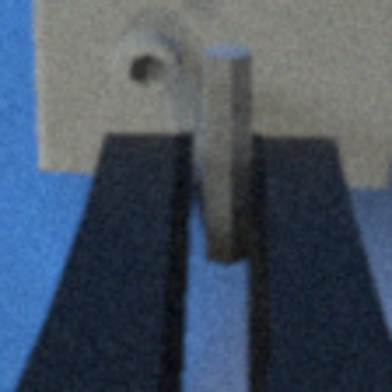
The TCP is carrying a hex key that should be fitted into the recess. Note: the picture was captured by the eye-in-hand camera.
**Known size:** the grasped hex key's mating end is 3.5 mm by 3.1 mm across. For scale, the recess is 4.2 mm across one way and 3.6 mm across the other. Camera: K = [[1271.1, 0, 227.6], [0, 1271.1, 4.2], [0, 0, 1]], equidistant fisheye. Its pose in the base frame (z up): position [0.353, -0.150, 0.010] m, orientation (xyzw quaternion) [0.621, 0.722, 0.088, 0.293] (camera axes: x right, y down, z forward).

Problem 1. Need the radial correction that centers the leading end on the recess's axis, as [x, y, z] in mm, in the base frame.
[0.4, -2.8, 0.9]
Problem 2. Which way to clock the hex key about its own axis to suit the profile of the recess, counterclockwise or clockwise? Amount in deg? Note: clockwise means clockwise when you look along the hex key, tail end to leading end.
Unclear from this view: somewhere between 20 deg clockwise and 9 deg counterclockwise. I'd look again from closer, or from another side.
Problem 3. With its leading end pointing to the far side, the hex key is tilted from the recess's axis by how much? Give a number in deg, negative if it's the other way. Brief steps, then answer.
Leading end at (175, 78)
30 mm back along its center line: (213, 190)
If it were straight, that would be at (160, 294)
The difference has a component of 92.0 px to the near side
At about 9.28 px/mm, that's 92.0 / 9.28 = 9.9 mm
Its tail end leans asin(9.9 / 30) = 19° that way, so its leading end points to the far side
=> 19
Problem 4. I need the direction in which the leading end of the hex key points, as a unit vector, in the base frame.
[0.33, -0.41, -0.85]
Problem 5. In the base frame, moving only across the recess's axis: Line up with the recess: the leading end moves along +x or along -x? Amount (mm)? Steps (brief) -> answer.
Move right ≈ -2.9 mm, along [0.05, 0.95, -0.31]
Move to the far side ≈ 0.5 mm, along [1.00, -0.04, 0.01]
x: -2.9 × 0.05 + 0.5 × 1.0 = 0.4 mm
=> +x, 0.4 mm
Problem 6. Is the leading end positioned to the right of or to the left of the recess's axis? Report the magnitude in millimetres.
Right, 2.9 mm
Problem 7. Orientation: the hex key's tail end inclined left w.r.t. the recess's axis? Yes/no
No
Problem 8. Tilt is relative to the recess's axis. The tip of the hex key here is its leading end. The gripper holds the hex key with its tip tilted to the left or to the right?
The tip is tilted to the left.
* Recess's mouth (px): (147, 70)
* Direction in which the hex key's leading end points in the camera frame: [-0.14, -0.23, 0.96]
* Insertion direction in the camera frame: [0.01, -0.53, 0.85]
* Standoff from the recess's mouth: 1.6 mm
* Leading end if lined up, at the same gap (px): (146, 80)
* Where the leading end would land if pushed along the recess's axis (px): (176, 68)
